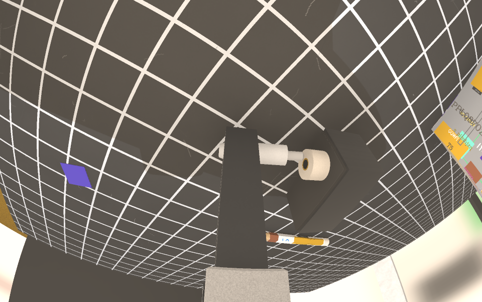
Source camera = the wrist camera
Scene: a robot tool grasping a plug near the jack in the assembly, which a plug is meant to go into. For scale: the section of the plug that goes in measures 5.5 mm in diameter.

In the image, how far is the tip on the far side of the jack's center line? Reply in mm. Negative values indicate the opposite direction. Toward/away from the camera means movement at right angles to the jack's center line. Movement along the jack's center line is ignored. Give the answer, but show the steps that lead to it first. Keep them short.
Tip at [303, 156], jack at [305, 164]
Gap along the axis ≈ 2.6 mm
Pushed straight in, it lands at [306, 156]
Its miss has a component of 0.6 px nearer to the camera
Scale that way ≈ 0.8 px/mm
Offset = 0.6 / 0.8 = 0.7 mm
Answer: -0.7
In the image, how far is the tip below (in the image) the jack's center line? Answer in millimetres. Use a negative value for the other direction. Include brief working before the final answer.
Tip at [303, 156], jack at [305, 164]
Gap along the axis ≈ 2.6 mm
Pushed straight in, it lands at [306, 156]
Its miss has a component of 7.5 px toward the top of the picture
Scale that way ≈ 1.65 px/mm
Offset = 7.5 / 1.65 = 4.5 mm
Answer: -4.5
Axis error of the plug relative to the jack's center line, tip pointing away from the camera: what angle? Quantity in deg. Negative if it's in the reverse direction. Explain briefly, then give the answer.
If it were straight, the plug would be seen about 61° from end-on
It's seen about 72° from end-on
Its back end leans 72 - 61 = 11° further from the camera, so its tip points nearer to the camera
Answer: -11
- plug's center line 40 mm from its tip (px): [236, 151]
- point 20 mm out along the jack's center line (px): [275, 161]
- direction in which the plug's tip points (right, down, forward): [1.00, 0.07, 0.02]
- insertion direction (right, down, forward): [0.97, 0.10, 0.21]
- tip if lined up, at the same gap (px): [301, 163]
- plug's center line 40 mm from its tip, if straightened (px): [238, 149]
